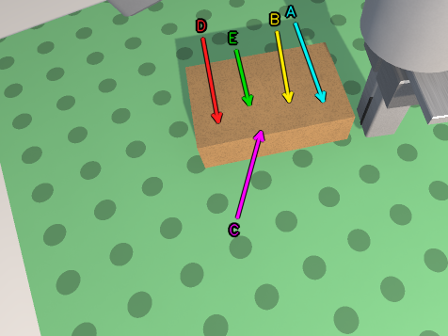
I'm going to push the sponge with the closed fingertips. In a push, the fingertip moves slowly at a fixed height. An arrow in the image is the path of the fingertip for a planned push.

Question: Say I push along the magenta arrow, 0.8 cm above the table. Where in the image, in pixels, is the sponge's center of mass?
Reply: (267, 103)

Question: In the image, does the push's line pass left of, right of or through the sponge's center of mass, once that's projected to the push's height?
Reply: Through it

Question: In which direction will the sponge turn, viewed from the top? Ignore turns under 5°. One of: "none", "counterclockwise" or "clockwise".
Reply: none
